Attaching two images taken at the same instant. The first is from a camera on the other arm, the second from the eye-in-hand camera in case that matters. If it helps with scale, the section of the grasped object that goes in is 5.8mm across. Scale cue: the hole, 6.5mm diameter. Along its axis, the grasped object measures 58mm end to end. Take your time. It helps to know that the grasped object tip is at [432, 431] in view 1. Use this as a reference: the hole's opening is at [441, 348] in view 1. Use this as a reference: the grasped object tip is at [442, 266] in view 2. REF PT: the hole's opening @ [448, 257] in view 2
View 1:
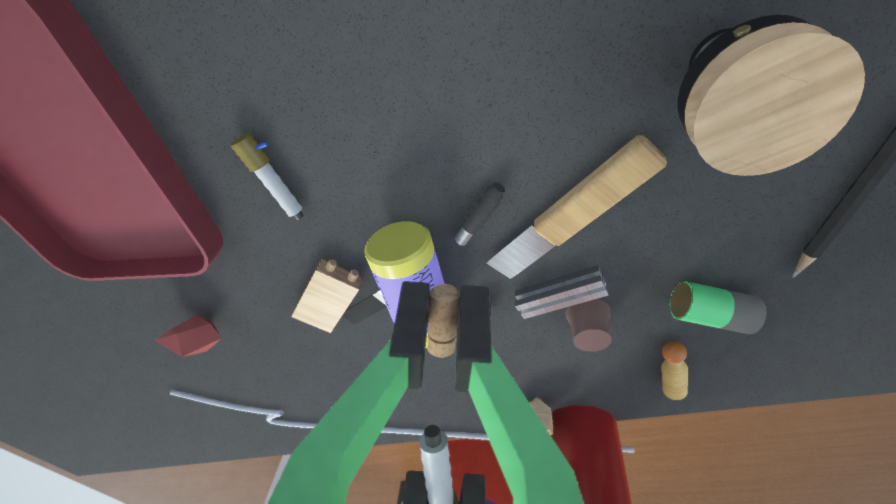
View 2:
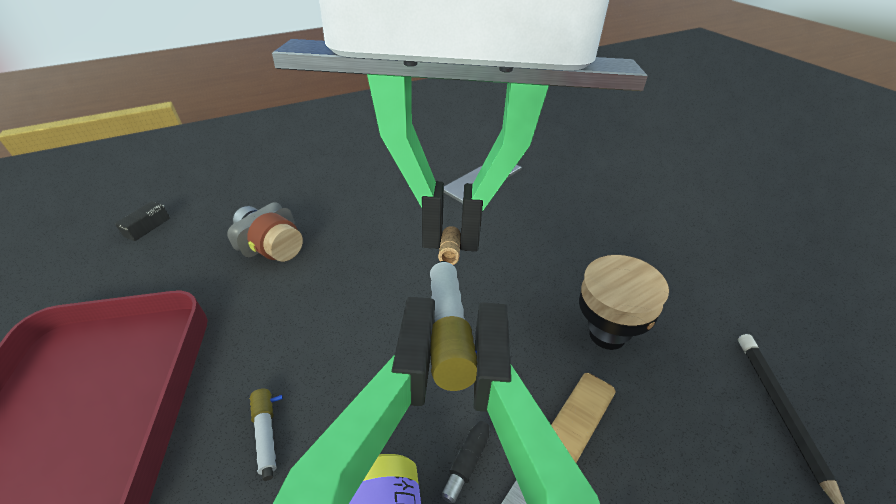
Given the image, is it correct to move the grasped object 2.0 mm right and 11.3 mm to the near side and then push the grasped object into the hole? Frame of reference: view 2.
No. That move goes the wrong way. Swing the grasped object's back end 8° left, pivoting on its leading end. Shift the grasped object 2.0 mm right and 11.3 mm to the far side. Then push it straight in.
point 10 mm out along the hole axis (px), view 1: [439, 370]
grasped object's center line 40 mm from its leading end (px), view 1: [441, 500]
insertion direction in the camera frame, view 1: [0.07, -0.87, -0.49]
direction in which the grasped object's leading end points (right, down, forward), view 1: [-0.07, -0.87, -0.48]
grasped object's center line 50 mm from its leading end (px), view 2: [453, 354]
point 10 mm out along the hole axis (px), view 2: [447, 268]
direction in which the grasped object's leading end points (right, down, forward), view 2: [-0.08, -0.49, 0.87]
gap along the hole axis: 28.0 mm
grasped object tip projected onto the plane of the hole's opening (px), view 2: [447, 234]
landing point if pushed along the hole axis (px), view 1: [435, 372]
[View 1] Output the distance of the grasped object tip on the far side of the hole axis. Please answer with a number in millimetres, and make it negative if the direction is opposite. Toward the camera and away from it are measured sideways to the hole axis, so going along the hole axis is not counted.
-11.4
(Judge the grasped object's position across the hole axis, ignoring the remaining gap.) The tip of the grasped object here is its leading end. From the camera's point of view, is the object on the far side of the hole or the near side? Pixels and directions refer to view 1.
The near side
